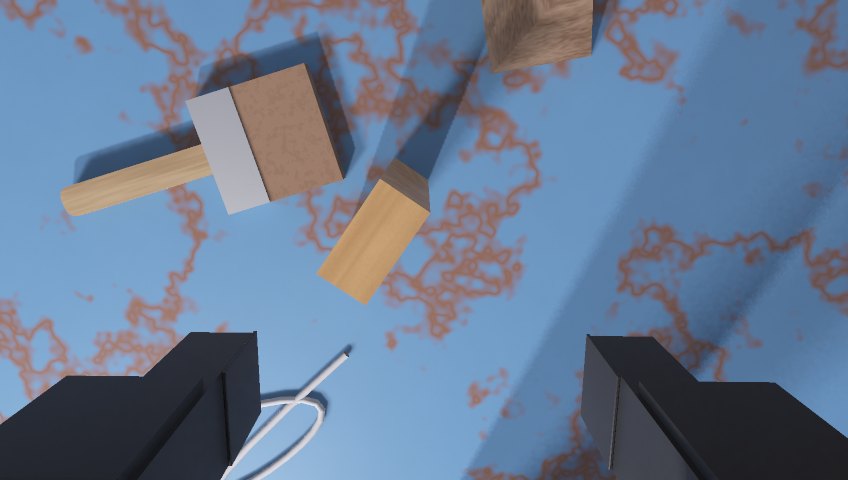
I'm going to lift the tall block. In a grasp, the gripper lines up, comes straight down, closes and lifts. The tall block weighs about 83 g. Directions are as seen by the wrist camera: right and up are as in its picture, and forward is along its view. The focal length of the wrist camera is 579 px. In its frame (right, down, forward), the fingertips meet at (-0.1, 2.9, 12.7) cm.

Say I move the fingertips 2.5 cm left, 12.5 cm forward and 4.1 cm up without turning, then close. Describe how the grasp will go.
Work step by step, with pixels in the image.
Open fingertips: (282, 211) and (445, 212)
Their height above the table: 10.1 cm
Way in: clear.
The fingers overlap it by 1.6 cm from their tips.
Width at the pads: 3.9 cm
Once gripped, the pads press on it head-on.
Weight: about 83 g
Center of mass: (382, 218), 1.2 cm horizontally from the middle of where it's gripped
The pads can hold that.
Answer: It's held firmly, and lifts cleanly.

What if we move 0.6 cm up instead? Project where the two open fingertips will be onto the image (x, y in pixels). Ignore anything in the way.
(259, 343) and (583, 346)

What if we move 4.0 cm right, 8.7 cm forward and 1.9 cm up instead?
(434, 266) and (627, 268)

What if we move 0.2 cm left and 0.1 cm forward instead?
(249, 371) and (572, 374)
